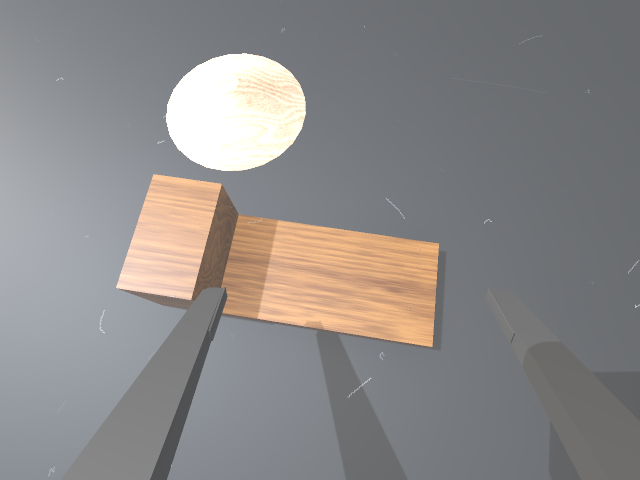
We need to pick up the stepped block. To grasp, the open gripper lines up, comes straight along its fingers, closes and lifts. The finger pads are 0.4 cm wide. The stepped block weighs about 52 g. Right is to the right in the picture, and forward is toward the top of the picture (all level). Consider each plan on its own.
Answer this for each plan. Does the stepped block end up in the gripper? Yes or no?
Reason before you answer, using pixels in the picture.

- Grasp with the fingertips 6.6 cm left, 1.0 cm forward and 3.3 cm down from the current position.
Open fingertips: [80, 282] and [278, 283]
Their height above the table: 2.2 cm
Way in: clear.
The fingers overlap it by 1.4 cm from their tips.
Width at the pads: 2.7 cm
Once gripped, the pads press on it head-on.
Weight: about 52 g
Center of mass: [255, 263]
The pads can hold that.
Answer: Yes

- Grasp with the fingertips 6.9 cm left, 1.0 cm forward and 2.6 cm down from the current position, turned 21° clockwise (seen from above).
Open fingertips: [77, 243] and [261, 316]
Their height above the table: 2.9 cm
Way in: clear.
The fingers overlap it by 1.4 cm from their tips.
Width at the pads: 2.7 cm
Once gripped, the pads press on it about 5° from head-on.
Weight: about 52 g
Center of mass: [255, 263]
The pads can hold that.
Answer: Yes

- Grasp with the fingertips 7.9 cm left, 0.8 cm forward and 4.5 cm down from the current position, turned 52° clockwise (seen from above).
Open fingertips: [116, 225] and [209, 372]
Their height above the table: 0.9 cm
Way in: clear.
The fingers overlap it by 0.4 cm from their tips.
They meet a corner or a slope.
That's too steep for friction to hold.
Answer: No

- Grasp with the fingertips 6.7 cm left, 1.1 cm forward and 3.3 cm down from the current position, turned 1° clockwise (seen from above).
Open fingertips: [80, 277] and [277, 283]
Their height above the table: 2.1 cm
Way in: clear.
The fingers overlap it by 1.5 cm from their tips.
Width at the pads: 2.7 cm
Once gripped, the pads press on it head-on.
Weight: about 52 g
Center of mass: [255, 263]
The pads can hold that.
Answer: Yes

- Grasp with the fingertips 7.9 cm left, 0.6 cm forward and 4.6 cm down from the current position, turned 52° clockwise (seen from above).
Open fingertips: [114, 229] and [208, 376]
Their height above the table: 0.9 cm
Way in: clear.
The fingers overlap it by 0.3 cm from their tips.
They only catch its edge, so the first finger pushes it aside.
Answer: No
